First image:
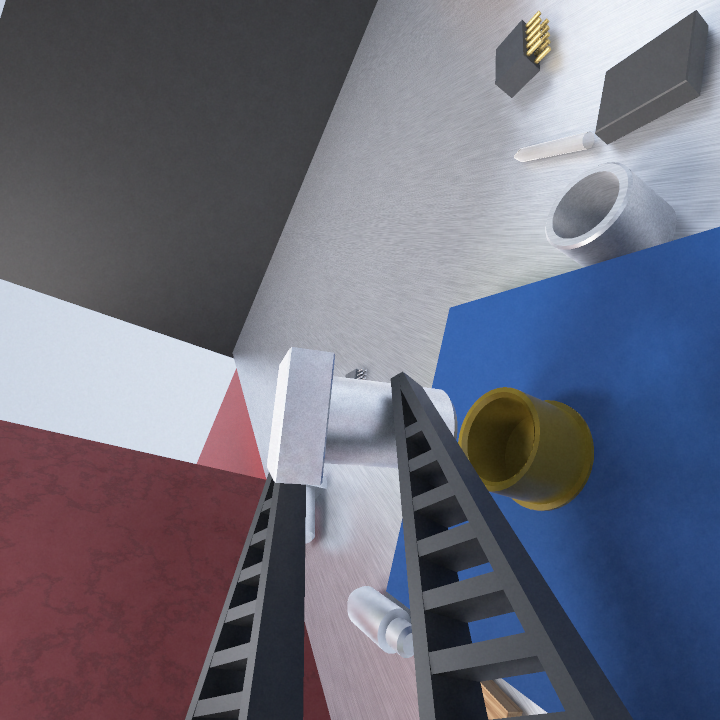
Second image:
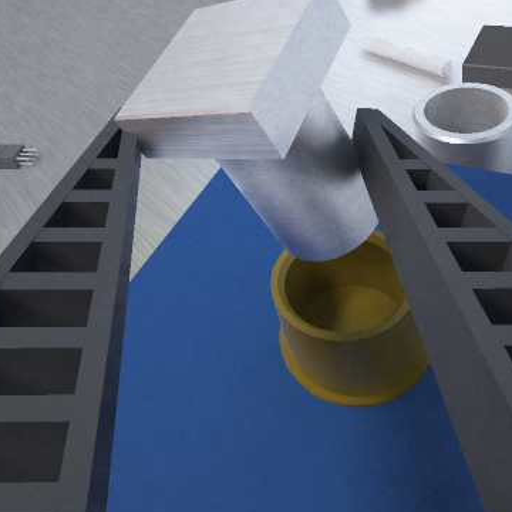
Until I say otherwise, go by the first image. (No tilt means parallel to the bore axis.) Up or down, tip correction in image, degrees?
Down 12.2°
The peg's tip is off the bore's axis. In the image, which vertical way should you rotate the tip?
Down
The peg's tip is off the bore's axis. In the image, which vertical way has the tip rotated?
Up
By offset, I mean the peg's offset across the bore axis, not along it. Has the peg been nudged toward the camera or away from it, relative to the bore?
Toward it
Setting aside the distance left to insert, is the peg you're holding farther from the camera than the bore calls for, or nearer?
Nearer
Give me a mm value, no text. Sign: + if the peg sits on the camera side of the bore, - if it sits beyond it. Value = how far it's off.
3.8
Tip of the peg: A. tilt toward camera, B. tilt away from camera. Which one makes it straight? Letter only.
B
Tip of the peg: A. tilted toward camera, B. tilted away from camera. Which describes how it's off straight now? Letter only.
A
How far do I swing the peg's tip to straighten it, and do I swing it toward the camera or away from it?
11.3°, away from the camera
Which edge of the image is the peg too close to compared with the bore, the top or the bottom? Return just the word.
bottom
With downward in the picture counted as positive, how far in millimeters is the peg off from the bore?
+3.4 mm
